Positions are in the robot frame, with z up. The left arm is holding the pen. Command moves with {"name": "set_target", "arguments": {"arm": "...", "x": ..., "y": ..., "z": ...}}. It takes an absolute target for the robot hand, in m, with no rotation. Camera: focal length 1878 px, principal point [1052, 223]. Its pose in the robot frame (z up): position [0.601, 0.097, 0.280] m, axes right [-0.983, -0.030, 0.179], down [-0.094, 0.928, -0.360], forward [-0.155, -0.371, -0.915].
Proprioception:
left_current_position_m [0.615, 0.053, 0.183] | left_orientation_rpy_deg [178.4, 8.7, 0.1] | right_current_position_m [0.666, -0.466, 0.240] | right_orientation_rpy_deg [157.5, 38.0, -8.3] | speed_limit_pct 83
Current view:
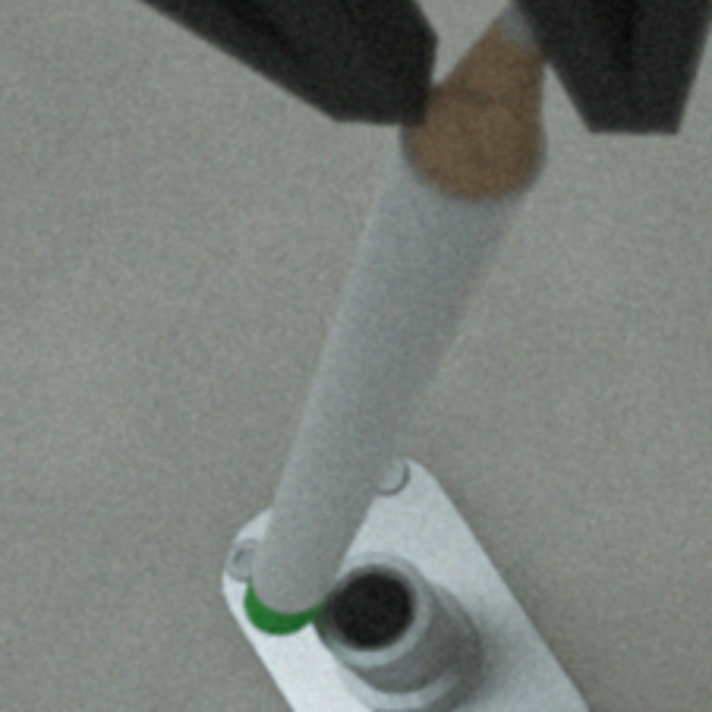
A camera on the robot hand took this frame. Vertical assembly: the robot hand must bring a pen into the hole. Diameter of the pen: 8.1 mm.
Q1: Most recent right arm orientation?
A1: [157.5, 38.0, -8.3]
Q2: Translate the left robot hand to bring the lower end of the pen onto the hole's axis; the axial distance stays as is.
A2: {"name": "set_target", "arguments": {"arm": "left", "x": 0.607, "y": 0.051, "z": 0.183}}
